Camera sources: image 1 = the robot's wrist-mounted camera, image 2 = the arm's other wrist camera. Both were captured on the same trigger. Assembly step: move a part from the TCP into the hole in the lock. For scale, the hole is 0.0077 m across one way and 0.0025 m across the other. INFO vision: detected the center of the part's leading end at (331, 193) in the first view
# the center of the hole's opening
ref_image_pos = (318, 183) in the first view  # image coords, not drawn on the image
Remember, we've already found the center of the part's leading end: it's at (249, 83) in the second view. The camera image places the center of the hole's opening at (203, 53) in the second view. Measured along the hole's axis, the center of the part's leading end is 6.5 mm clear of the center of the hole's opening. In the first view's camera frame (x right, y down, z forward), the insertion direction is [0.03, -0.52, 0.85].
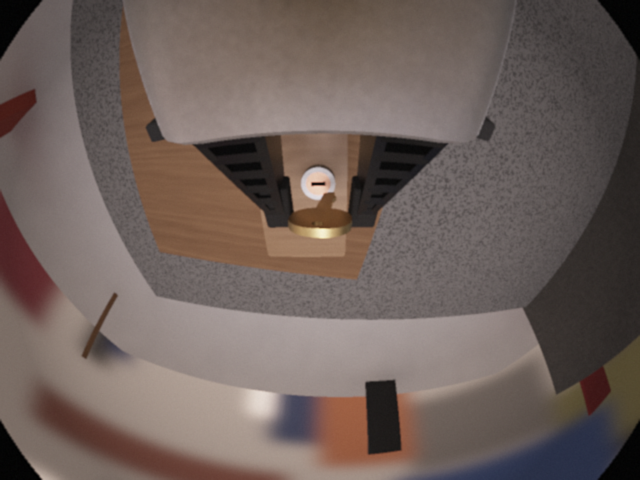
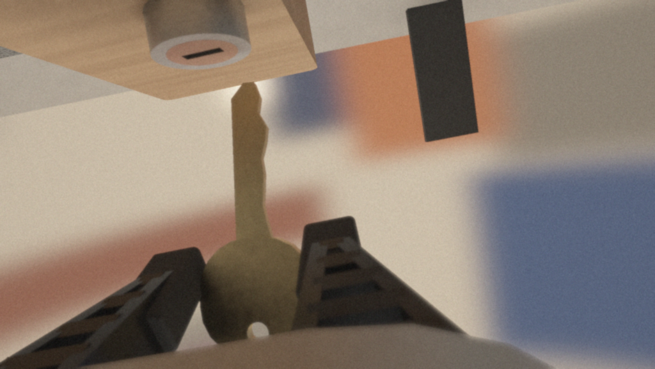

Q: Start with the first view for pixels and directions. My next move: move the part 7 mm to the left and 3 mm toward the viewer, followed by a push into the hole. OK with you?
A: Not yet. Tilt the part's rear end 6.3 degrees to the right and 6.3 degrees away from the viewer, pivoting on its tip. Then make that move, and slide it straight in.
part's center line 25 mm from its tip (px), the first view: (325, 207)
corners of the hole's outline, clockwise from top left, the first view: (310, 181), (325, 181), (325, 186), (311, 186)
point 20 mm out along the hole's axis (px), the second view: (221, 157)
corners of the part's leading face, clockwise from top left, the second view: (242, 82), (253, 81), (256, 85), (246, 86)
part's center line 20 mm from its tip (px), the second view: (254, 185)
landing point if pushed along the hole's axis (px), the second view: (244, 51)
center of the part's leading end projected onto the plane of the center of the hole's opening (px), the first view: (331, 189)
